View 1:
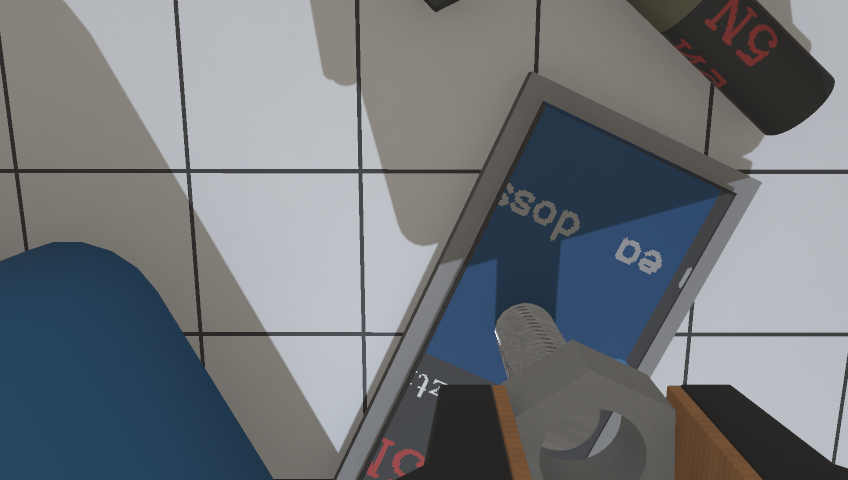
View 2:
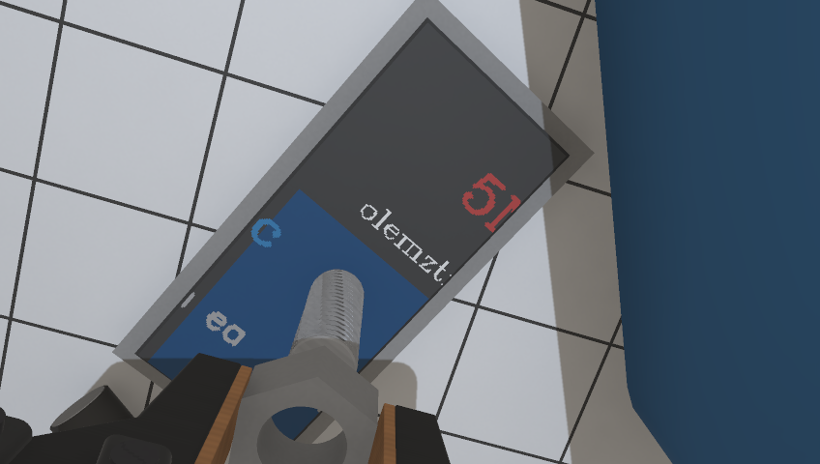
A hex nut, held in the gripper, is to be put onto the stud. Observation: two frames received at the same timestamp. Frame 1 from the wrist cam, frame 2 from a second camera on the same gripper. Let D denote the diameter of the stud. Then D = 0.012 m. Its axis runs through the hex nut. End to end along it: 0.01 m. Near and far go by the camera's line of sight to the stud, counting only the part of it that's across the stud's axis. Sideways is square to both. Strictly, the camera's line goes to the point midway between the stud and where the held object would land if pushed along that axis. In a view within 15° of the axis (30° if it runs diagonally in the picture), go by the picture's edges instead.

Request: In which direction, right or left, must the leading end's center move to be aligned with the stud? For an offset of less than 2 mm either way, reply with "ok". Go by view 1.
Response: ok
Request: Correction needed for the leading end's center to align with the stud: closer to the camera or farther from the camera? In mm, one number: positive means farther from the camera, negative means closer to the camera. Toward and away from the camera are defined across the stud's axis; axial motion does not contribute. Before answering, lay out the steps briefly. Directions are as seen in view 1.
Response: View 1: leading end at (573, 417), stud at (560, 415)
View 2: leading end at (310, 408), stud at (321, 368)
Let g be the gap along the axis, d the offset away from view 1's camera, and s the offset to the right in view 1
s ≈ 1.5 mm
In view 1 it looks 0.8 mm out along the axis: 0.49 g + 0.87 d - 0.01 s = 0.8
In view 2 it looks 6.2 mm out along the axis: 0.46 g - 0.83 d + 0.3 s = 6.2
Solving: g = 7.0 mm, d = -3.0 mm
=> 3.0
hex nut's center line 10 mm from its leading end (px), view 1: (592, 457)
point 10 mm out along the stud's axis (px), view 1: (576, 452)
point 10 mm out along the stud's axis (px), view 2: (314, 399)
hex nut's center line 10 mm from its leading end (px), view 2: (302, 445)
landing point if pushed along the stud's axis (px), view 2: (315, 386)
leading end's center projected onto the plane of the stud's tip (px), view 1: (562, 393)
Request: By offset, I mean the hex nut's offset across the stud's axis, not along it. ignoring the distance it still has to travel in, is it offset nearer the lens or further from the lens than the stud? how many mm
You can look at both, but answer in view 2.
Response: further from the lens, 3.3 mm
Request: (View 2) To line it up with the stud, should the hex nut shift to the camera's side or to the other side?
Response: the camera's side
